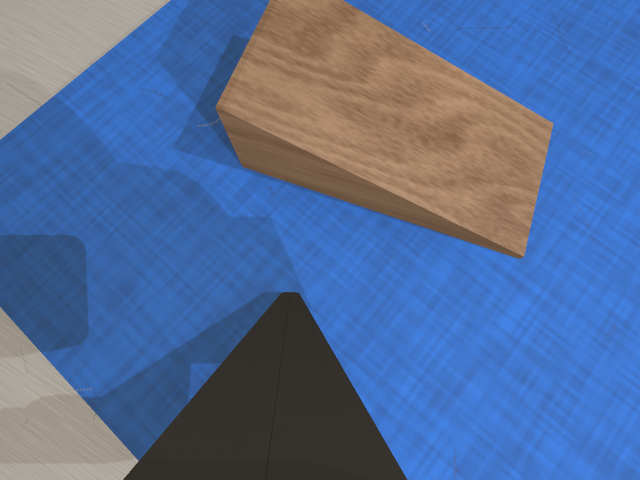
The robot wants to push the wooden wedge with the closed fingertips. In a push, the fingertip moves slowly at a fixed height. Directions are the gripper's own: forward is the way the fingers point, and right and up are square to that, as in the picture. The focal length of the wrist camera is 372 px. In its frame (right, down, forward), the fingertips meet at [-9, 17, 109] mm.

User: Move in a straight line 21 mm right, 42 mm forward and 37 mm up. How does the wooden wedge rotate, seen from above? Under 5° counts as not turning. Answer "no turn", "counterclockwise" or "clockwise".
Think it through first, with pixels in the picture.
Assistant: The push goes from [291, 298] to [358, 130].
In the picture, it goes mostly up.
The center of mass is at [363, 116]. Projected to the push's height, it's at [362, 125].
The push's line passes through the center of mass.
Pushing up, through the center of mass, slides it with almost no turn.
Answer: no turn

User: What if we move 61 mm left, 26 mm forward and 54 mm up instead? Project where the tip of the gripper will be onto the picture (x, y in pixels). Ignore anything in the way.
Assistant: [66, 86]

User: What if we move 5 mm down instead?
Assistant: [290, 309]
